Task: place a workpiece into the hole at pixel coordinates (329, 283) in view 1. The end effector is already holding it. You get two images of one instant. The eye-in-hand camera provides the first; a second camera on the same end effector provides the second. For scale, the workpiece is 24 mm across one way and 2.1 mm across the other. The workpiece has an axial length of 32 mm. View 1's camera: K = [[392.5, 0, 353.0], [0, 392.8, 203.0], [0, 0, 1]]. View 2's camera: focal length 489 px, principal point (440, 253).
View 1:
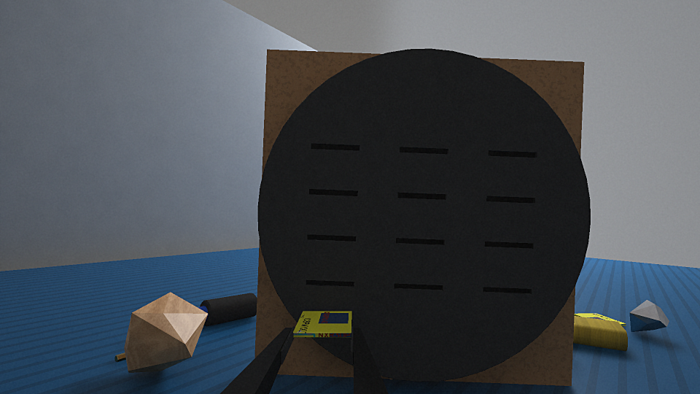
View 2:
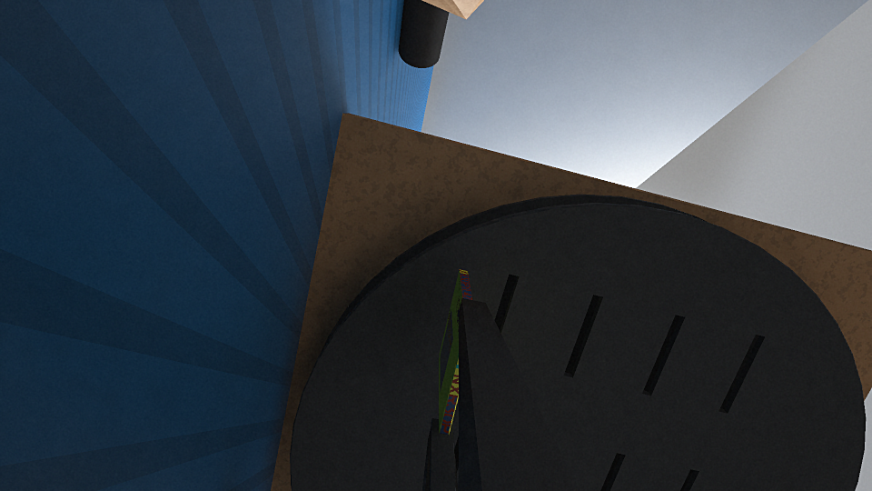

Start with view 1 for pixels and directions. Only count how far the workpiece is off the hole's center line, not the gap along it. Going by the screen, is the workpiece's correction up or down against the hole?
The correction is up on the screen.
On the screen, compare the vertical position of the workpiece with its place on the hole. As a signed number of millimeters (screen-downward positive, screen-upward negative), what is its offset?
+13 mm
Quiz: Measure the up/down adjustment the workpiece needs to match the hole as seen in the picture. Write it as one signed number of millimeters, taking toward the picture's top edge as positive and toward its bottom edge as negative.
+13 mm
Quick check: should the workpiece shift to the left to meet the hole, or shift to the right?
It should shift to the right.
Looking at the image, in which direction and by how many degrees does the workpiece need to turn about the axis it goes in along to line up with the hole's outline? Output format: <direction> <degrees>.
clockwise 2.3
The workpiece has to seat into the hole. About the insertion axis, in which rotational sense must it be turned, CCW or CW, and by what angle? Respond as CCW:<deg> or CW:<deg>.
CW:2.3
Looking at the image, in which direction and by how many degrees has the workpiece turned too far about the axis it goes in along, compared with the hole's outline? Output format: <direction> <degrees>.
counterclockwise 2.3
